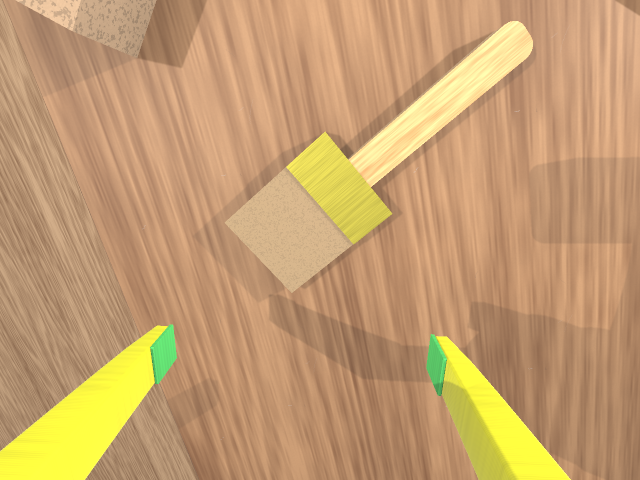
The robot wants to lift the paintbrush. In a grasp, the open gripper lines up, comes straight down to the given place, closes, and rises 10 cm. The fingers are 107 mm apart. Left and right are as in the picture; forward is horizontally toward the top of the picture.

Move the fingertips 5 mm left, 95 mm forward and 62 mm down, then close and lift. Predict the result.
A finger hits the paintbrush on the way in.

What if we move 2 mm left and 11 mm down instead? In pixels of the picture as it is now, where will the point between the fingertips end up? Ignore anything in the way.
(297, 331)

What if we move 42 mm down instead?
(307, 300)

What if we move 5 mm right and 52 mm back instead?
(312, 442)

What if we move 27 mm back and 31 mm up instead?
(294, 462)

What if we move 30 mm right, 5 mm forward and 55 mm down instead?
(361, 283)

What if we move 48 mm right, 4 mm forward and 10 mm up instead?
(422, 353)
